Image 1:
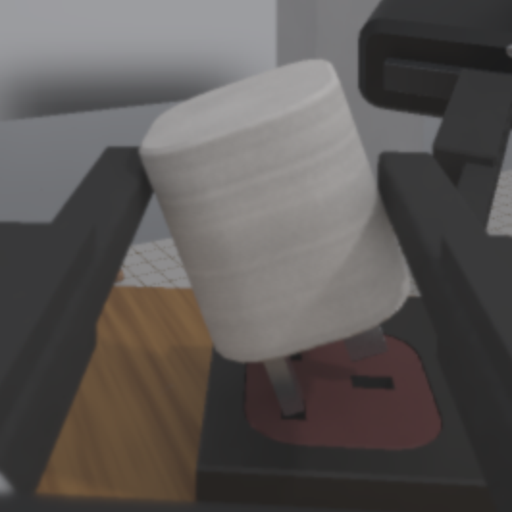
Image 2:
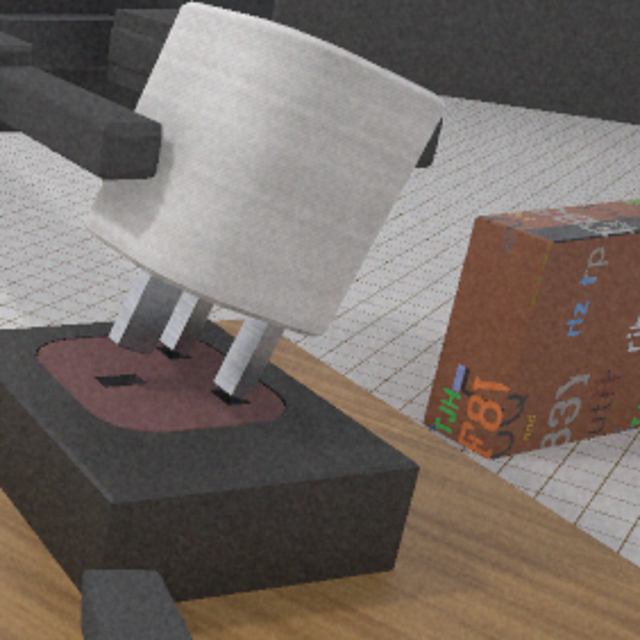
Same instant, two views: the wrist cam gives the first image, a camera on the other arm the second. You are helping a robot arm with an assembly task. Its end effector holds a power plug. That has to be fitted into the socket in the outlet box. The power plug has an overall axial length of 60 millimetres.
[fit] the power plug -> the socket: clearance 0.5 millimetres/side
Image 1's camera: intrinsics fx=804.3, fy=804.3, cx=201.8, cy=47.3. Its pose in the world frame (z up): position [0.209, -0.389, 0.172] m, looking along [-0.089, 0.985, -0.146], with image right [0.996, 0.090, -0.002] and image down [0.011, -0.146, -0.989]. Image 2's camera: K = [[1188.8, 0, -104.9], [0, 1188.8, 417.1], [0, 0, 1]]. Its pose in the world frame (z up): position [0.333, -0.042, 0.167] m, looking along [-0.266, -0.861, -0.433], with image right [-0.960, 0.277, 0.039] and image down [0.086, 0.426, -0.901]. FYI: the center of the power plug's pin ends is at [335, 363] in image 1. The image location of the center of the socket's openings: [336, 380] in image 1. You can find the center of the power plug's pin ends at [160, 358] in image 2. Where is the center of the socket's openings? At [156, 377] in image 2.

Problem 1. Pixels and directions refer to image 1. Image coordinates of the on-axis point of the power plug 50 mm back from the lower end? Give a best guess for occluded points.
[254, 147]

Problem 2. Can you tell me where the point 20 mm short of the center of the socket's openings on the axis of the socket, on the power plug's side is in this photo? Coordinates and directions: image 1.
[338, 291]

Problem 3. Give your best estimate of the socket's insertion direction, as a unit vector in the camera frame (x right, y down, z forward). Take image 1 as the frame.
[0.00, 0.99, 0.15]

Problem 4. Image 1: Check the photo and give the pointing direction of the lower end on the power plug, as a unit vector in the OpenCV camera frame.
[0.35, 0.93, 0.11]

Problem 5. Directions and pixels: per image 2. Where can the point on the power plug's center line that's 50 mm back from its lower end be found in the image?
[283, 107]

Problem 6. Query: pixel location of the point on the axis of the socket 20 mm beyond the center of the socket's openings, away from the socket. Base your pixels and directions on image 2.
[170, 278]

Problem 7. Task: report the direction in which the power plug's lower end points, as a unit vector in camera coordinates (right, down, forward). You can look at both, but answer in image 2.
[-0.37, 0.88, 0.31]

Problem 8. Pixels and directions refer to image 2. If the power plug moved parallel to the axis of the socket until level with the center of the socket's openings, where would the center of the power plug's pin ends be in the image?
[158, 377]

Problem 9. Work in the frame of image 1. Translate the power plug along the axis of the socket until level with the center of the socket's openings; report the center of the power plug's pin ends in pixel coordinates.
[334, 380]

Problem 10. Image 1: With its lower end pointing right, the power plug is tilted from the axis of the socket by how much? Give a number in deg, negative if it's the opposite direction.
+20

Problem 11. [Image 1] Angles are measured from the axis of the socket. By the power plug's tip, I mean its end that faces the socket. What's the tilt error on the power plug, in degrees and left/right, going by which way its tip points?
20° right

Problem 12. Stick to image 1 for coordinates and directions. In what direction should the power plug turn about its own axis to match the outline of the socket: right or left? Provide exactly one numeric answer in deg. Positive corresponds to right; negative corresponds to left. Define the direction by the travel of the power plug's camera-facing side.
0
